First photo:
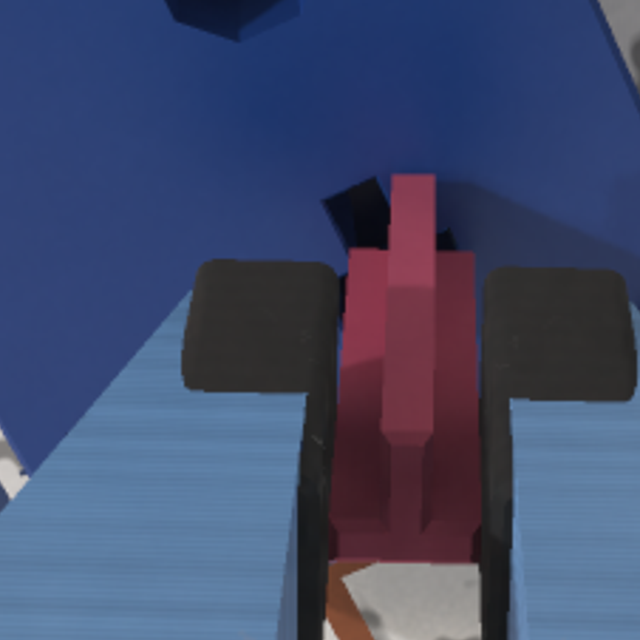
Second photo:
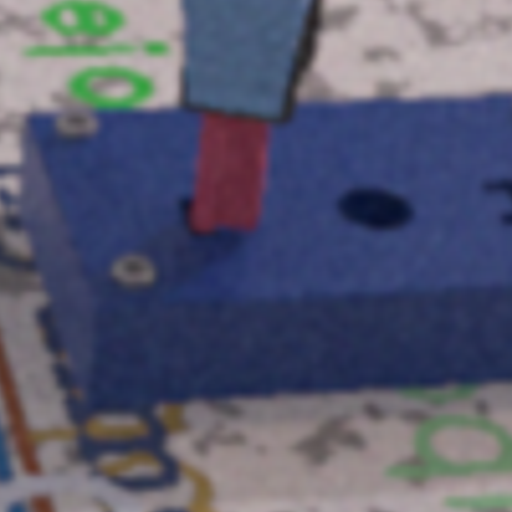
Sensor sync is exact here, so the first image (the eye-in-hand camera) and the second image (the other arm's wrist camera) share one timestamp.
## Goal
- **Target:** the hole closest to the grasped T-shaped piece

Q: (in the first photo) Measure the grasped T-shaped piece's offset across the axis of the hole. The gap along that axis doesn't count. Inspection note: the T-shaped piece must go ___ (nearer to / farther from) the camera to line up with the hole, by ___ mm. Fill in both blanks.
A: Farther from, 1 mm
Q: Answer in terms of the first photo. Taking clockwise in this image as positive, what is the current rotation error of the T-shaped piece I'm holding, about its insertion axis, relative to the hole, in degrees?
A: +25°
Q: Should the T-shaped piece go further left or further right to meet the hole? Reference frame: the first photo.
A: left
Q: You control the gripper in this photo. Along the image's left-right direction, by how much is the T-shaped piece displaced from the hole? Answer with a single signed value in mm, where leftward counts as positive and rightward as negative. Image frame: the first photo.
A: -2 mm
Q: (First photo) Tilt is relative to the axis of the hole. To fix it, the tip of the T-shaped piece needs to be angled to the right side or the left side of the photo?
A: It needs to be angled to the left side.
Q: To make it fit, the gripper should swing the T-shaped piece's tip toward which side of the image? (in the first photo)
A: Left
